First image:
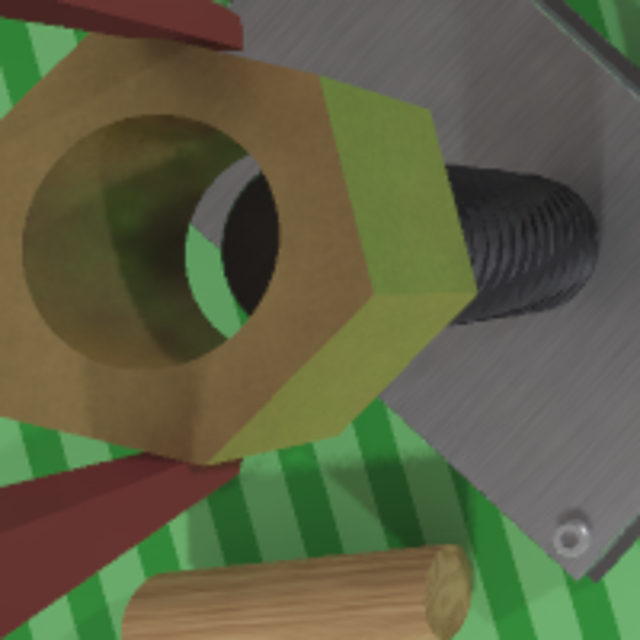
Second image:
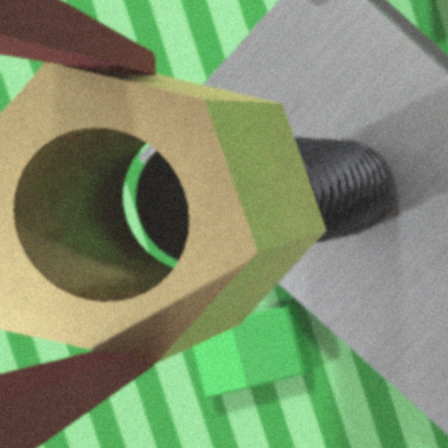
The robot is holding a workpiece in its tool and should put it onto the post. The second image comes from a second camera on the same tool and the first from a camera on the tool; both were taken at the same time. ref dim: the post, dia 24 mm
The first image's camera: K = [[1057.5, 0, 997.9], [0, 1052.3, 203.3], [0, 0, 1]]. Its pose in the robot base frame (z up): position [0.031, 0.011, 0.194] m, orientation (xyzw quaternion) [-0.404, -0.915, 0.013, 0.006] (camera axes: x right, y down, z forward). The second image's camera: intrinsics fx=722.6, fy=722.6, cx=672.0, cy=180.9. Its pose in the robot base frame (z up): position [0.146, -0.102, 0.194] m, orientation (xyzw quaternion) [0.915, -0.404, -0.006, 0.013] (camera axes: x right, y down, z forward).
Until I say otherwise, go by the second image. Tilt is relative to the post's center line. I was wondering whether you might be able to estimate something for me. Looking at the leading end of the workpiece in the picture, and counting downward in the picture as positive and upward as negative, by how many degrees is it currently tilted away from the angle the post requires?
-3°
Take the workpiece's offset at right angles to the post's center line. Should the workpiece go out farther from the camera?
Yes
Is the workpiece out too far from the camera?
No
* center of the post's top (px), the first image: [315, 248]
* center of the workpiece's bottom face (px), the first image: [292, 248]
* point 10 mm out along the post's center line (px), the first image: [255, 249]
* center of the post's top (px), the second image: [199, 199]
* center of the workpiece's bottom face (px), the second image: [197, 200]
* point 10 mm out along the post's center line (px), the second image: [157, 203]
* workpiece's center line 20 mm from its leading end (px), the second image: [103, 215]
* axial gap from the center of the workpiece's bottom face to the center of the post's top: 0.0023 m
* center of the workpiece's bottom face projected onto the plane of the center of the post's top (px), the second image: [205, 199]
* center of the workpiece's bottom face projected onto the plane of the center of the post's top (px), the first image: [305, 248]
